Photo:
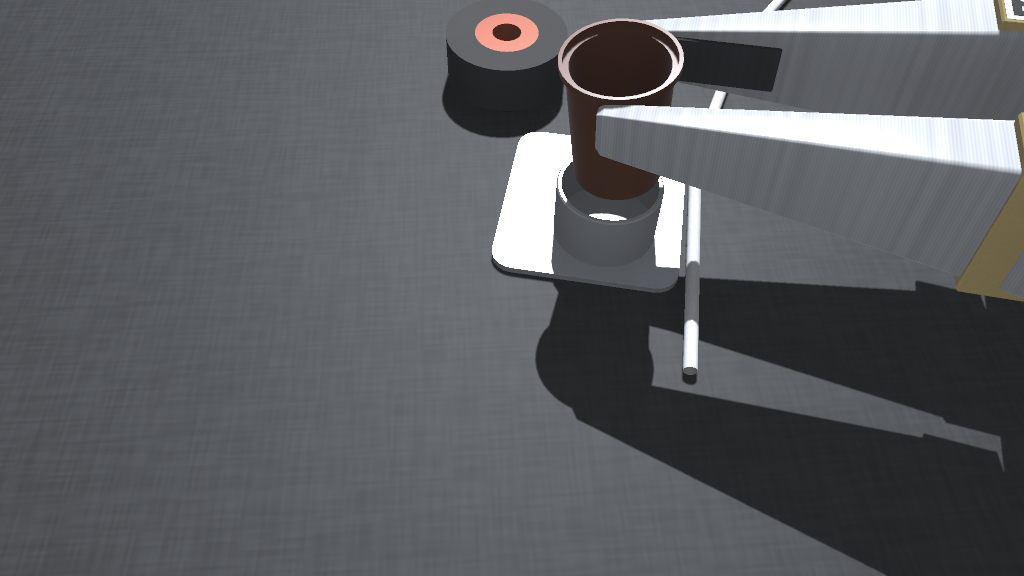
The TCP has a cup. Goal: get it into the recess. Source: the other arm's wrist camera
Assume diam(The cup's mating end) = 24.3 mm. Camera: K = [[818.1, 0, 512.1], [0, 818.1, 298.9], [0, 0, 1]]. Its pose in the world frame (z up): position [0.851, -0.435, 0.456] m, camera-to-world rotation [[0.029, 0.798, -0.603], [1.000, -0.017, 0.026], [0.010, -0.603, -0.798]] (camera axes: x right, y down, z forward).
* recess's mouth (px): [610, 184]
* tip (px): [617, 167]
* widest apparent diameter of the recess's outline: 98 px
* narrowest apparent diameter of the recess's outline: 69 px
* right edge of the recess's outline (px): [659, 190]
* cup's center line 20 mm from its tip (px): [618, 112]
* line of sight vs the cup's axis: 44 deg
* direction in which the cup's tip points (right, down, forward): [0.09, 0.57, 0.81]
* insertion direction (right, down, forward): [-0.01, 0.60, 0.80]
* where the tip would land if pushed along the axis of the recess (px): [615, 177]
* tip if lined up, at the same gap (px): [611, 173]
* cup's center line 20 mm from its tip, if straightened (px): [626, 111]

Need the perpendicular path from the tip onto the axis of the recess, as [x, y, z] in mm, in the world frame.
[2.4, -1.8, 0.0]

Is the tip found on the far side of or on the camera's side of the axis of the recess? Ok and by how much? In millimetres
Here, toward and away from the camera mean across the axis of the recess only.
2.8 mm to the far side

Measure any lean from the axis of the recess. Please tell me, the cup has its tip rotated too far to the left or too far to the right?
Too far to the right.

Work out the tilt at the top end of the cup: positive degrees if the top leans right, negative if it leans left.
-5°

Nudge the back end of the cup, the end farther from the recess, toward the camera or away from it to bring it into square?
Away from it

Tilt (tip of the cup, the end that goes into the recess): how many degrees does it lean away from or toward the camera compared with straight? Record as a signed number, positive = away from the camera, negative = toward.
3°

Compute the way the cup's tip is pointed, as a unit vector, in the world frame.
[-0.03, 0.10, -0.99]

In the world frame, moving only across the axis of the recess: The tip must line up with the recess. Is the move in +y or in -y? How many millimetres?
1.8 mm -y
